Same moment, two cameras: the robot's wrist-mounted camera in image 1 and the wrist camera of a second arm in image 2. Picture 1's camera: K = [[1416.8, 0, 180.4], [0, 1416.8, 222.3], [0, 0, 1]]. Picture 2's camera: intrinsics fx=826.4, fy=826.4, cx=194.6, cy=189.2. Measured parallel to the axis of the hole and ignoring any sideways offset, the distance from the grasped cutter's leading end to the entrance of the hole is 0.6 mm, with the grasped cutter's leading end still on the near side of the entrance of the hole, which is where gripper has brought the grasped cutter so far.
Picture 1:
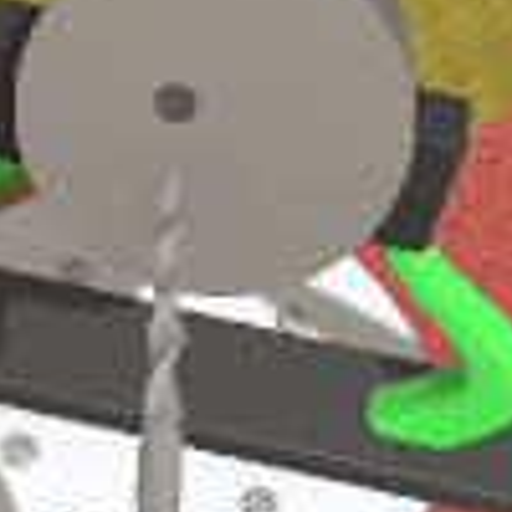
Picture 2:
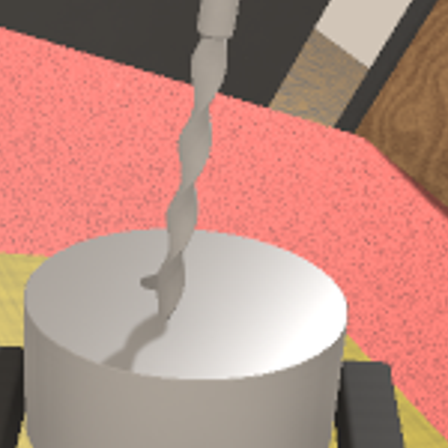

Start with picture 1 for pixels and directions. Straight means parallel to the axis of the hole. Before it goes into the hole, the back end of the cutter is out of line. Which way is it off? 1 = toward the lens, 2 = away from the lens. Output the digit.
2
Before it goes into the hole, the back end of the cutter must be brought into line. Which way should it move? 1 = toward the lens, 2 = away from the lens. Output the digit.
1
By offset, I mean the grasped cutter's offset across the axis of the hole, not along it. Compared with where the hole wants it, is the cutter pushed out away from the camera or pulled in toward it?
Pushed out
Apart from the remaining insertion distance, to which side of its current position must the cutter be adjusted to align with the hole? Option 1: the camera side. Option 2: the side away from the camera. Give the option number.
1
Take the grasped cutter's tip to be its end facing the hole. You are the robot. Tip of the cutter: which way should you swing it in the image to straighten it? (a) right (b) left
a
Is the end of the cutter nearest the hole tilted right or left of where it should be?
left
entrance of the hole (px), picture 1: [176, 103]
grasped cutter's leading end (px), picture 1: [175, 184]
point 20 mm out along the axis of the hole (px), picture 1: [152, 193]
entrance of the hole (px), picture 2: [156, 282]
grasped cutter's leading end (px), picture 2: [164, 311]
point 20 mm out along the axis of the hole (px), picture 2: [163, 138]
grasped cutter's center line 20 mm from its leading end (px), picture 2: [190, 168]
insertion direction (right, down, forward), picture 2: [-0.06, 0.94, 0.34]
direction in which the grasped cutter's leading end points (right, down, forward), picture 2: [-0.16, 0.86, 0.48]
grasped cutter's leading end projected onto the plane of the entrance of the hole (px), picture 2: [164, 316]
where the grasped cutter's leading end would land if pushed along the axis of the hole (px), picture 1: [176, 182]
